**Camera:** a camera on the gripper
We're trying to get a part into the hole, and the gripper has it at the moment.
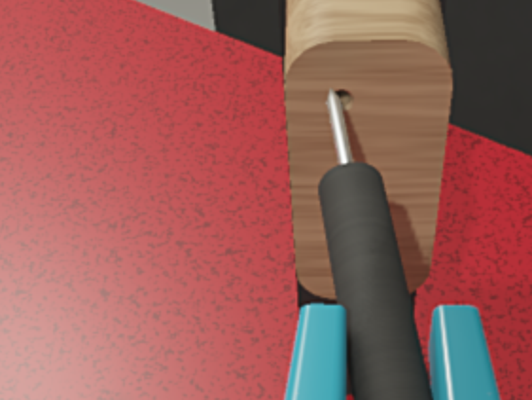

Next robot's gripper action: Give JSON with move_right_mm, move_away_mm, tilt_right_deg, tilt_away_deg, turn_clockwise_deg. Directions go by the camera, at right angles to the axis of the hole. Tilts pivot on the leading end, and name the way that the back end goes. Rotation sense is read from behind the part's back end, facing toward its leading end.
{"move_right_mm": 1.7, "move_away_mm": 3.6, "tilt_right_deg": -6, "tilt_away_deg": -4, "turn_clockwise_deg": 0}
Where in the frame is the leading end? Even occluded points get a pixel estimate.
(331, 88)
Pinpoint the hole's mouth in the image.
(341, 100)
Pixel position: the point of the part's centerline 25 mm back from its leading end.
(351, 192)
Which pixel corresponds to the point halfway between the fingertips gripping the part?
(388, 330)
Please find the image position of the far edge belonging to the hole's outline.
(341, 108)
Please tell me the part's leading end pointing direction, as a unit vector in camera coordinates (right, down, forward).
[-0.14, -0.83, 0.54]
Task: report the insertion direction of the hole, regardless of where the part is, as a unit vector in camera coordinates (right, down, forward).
[-0.02, -0.80, 0.60]
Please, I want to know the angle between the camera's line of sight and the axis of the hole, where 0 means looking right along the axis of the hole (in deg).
35
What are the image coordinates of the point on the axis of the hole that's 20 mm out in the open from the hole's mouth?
(344, 175)
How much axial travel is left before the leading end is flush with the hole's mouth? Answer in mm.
1.8 mm
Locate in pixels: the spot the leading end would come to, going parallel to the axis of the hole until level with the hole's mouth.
(330, 82)
